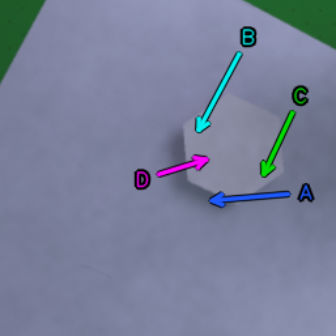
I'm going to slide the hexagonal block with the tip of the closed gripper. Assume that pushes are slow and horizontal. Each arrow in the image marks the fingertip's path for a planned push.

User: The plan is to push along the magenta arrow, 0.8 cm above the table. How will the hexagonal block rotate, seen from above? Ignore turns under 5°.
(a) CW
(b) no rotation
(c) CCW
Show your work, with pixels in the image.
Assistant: The push goes from (158, 174) to (205, 159).
In the image, it goes mostly right.
The center of mass is at (232, 149).
The push's line passes through the center of mass.
Pushing right, through the center of mass, slides it with almost no turn.
Answer: b
